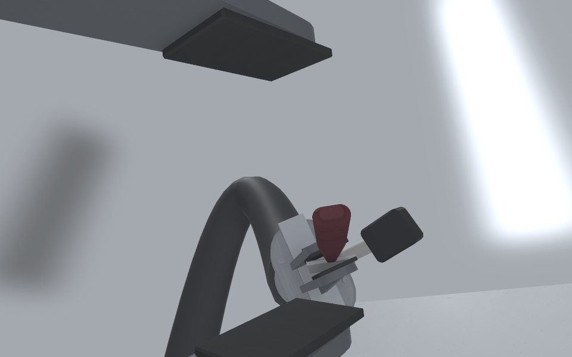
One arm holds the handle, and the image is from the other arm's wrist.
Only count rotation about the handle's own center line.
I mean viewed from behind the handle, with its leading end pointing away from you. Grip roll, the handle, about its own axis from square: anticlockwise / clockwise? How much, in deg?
anticlockwise, 16°
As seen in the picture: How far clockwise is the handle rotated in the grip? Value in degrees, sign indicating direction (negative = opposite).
16
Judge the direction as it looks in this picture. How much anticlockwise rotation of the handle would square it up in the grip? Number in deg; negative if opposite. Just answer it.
16
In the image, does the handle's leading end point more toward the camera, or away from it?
toward
